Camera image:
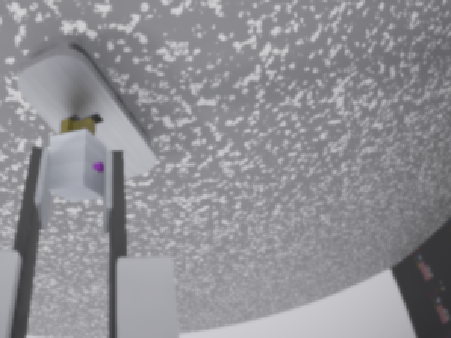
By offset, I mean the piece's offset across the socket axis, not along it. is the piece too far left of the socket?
yes

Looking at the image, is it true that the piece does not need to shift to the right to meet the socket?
No

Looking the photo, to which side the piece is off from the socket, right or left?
Left

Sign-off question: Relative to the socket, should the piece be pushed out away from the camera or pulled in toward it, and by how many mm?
Out away from the camera, 3.8 mm

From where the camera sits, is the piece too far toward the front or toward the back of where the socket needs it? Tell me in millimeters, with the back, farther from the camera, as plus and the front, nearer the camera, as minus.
-3.8 mm

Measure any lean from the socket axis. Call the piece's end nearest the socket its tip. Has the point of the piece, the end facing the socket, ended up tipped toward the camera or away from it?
Toward the camera

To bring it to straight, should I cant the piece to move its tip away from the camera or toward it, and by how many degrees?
Tip away from the camera, 14°
